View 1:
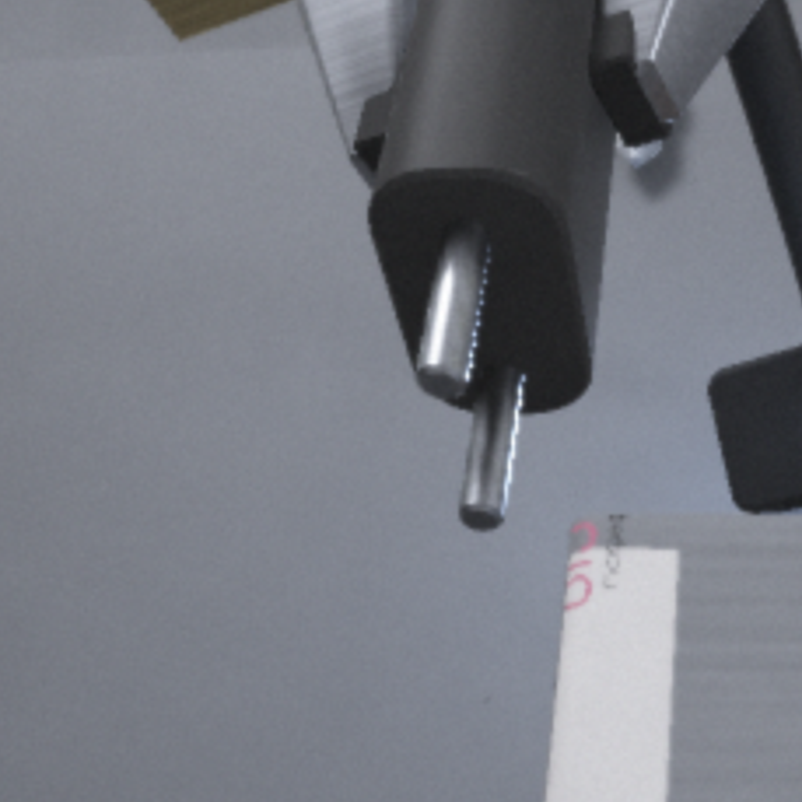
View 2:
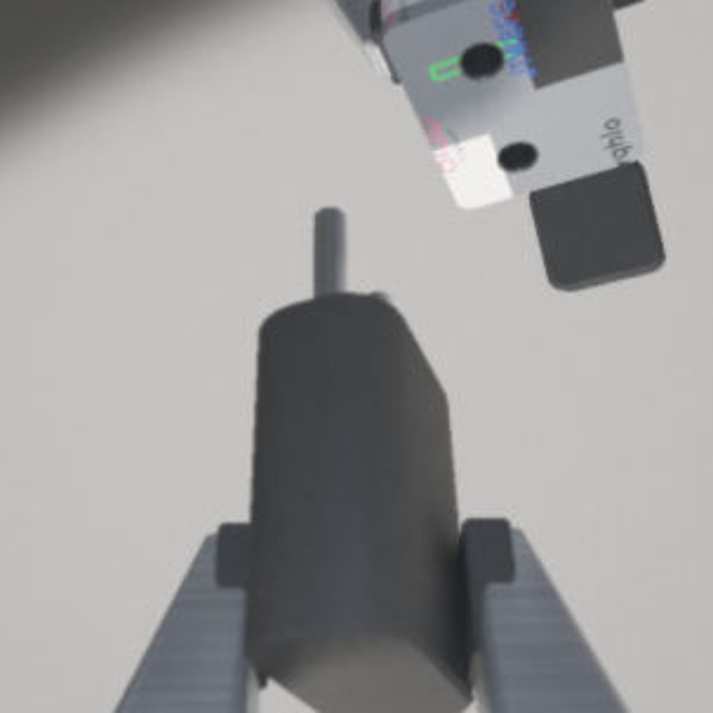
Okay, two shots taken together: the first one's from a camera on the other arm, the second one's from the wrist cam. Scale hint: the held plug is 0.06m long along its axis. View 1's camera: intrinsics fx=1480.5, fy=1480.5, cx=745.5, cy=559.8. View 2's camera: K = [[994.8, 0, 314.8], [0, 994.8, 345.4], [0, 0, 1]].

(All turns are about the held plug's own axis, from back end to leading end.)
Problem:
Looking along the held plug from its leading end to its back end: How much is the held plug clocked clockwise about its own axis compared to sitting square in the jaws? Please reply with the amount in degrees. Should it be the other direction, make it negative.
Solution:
19
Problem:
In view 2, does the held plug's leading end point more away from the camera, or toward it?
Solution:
away
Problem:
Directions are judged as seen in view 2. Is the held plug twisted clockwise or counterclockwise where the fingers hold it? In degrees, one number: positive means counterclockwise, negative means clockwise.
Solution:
19
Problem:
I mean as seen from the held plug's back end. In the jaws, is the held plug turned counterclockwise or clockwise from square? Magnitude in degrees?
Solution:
counterclockwise, 19 degrees
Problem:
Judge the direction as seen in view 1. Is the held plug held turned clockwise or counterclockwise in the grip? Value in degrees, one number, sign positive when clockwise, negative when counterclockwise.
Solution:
19
